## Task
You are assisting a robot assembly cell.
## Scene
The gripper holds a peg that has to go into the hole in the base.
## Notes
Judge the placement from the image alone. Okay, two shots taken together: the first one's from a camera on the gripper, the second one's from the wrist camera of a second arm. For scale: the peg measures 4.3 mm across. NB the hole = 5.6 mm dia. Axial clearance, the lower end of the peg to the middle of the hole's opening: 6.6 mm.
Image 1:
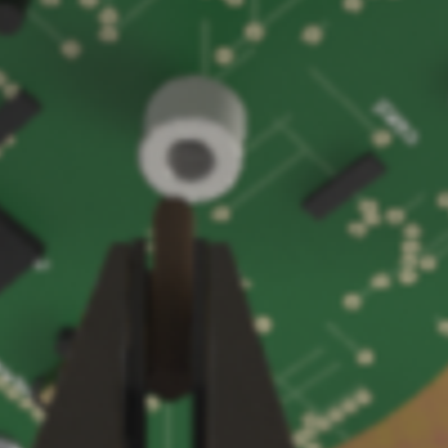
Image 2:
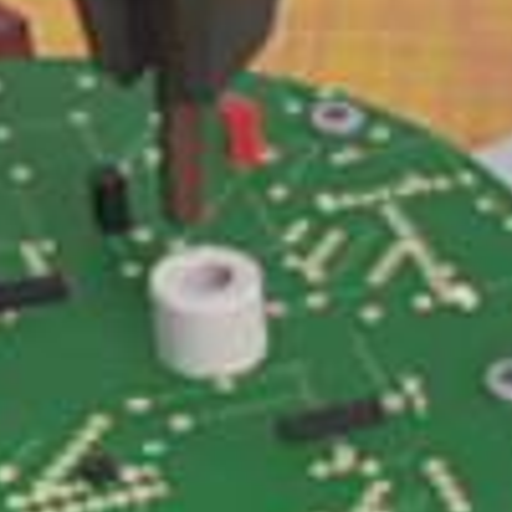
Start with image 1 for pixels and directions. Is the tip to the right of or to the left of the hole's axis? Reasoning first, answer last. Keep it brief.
Tip at (173, 203), hole at (189, 160)
Gap along the axis ≈ 6.6 mm
Pushed straight in, it lands at (179, 169)
Its miss has a component of 8.0 px left
Scale that way ≈ 9.06 px/mm
Offset = 8.0 / 9.06 = 0.9 mm
Final answer: Left
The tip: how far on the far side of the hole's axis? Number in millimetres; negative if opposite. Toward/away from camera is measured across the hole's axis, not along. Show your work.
Image 1: tip at (173, 203), hole at (189, 160)
Image 2: tip at (183, 224), hole at (205, 275)
Let g be the gap along the axis, d the offset away from image 1's camera, and s the offset to the right in image 1
s ≈ -0.9 mm
In image 1 it looks 4.8 mm out along the axis: 0.55 g + 0.84 d = 4.8
In image 2 it looks 5.2 mm out along the axis: 0.82 g - 0.44 d - 0.35 s = 5.2
Solving: g = 6.7 mm, d = 1.3 mm
Final answer: 1.3
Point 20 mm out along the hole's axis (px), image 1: (171, 267)
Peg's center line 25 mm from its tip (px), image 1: (170, 353)
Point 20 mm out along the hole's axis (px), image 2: (185, 101)
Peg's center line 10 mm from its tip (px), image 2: (179, 139)
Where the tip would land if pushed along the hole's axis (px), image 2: (190, 279)
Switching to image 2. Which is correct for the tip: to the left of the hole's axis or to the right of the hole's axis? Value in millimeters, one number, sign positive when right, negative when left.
-1.5
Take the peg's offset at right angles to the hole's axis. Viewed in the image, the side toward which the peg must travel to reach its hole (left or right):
Right
